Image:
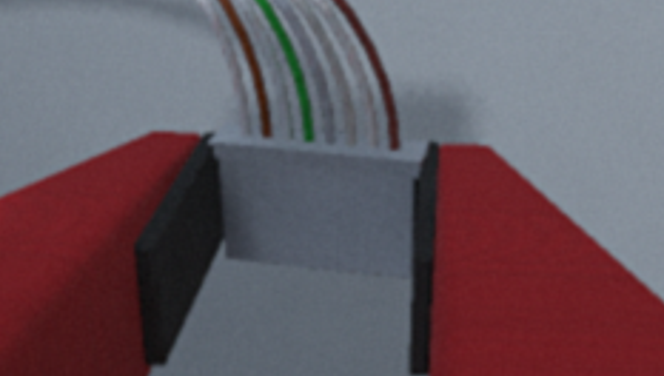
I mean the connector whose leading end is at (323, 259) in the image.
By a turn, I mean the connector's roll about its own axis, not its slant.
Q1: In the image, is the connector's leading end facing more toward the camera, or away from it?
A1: away
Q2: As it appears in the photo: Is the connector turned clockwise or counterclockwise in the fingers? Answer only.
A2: clockwise
